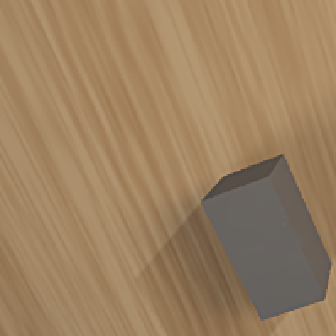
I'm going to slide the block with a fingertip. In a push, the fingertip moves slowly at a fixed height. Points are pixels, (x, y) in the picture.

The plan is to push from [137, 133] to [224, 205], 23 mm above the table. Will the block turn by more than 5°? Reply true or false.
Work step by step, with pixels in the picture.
In the picture, it goes mostly right.
The center of mass is at [272, 235]. Projected to the push's height, it's at [269, 242].
The push's line passes through the center of mass.
Pushing right, through the center of mass, slides it with almost no turn.
Answer: false
